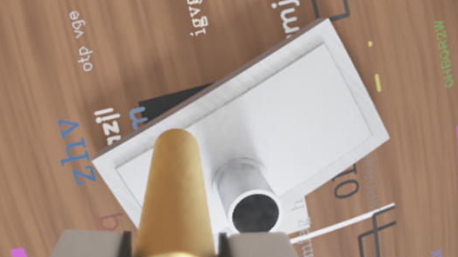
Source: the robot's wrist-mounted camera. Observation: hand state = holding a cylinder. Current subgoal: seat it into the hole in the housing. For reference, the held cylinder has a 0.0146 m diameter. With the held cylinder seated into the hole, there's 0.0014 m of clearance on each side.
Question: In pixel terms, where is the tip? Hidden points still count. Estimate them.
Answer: [176, 149]
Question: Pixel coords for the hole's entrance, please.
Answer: [255, 215]
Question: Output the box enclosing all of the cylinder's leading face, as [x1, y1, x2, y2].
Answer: [155, 130, 196, 168]
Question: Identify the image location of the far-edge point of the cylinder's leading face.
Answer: [182, 167]
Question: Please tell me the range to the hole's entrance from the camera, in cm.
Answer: 17.4 cm
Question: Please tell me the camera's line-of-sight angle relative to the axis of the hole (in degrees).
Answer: 27°
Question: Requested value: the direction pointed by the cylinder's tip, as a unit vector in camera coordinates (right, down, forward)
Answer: [0.02, -0.02, 1.00]
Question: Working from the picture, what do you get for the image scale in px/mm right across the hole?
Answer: 2.8
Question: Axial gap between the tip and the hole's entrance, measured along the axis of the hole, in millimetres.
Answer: 8.7 mm
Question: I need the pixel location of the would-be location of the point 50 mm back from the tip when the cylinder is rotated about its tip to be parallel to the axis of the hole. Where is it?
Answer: [184, 211]
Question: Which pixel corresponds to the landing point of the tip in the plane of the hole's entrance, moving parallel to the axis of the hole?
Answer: [175, 142]
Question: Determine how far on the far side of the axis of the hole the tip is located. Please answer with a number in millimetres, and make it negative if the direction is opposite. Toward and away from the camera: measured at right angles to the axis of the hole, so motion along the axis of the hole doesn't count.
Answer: -36.3
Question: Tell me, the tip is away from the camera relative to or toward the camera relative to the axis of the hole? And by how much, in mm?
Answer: Toward, 36.3 mm
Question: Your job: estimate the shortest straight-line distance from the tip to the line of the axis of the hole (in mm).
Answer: 40.4 mm
